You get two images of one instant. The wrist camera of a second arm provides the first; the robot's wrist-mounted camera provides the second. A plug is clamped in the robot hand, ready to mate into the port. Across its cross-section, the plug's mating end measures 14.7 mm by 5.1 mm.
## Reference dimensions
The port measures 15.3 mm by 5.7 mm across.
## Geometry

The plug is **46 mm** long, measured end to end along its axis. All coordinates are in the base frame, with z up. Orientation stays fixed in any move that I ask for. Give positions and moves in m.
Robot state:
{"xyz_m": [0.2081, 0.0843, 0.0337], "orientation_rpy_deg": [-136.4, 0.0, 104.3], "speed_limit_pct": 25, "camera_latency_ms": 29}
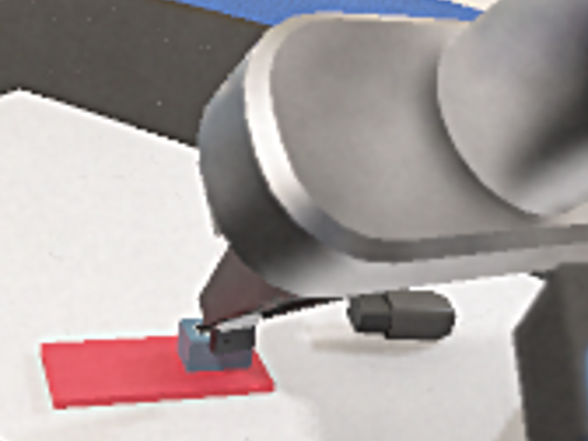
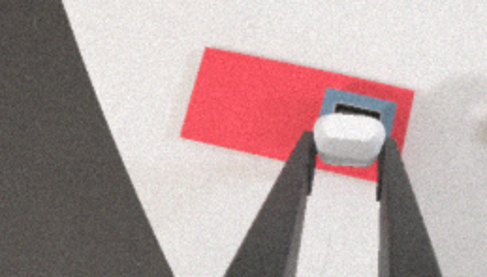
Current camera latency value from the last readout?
29 ms
